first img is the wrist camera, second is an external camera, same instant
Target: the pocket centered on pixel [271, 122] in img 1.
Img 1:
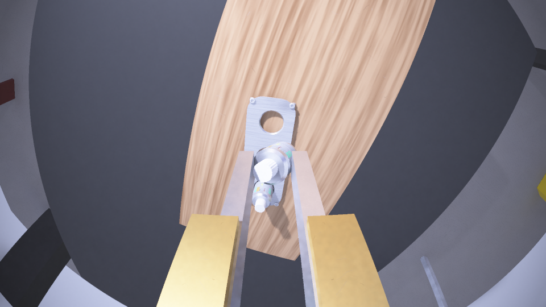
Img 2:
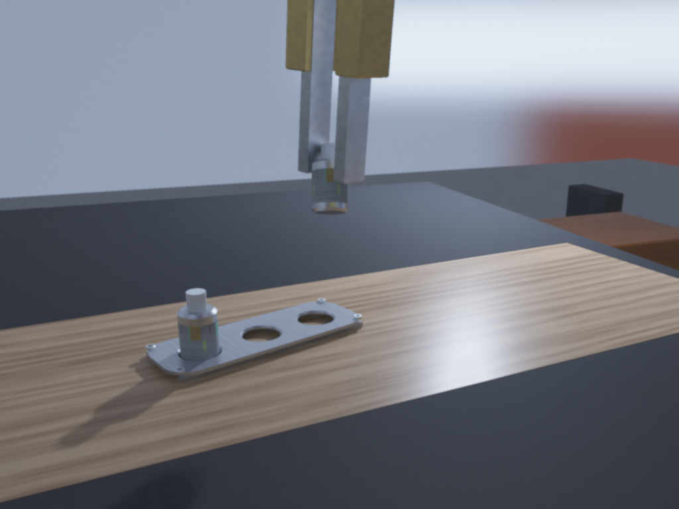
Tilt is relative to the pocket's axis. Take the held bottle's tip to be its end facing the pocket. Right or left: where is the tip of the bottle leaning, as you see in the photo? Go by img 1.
right
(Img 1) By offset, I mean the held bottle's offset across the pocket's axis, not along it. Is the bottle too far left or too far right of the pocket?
right
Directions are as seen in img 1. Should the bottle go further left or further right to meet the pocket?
left
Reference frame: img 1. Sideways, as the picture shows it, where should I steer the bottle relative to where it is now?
Further left
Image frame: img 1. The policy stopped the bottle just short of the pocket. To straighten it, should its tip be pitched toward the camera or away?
Its tip should be pitched toward the camera.
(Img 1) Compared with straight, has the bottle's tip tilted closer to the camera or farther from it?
Farther from the camera.
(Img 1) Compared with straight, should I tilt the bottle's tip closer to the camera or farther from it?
Closer to the camera.
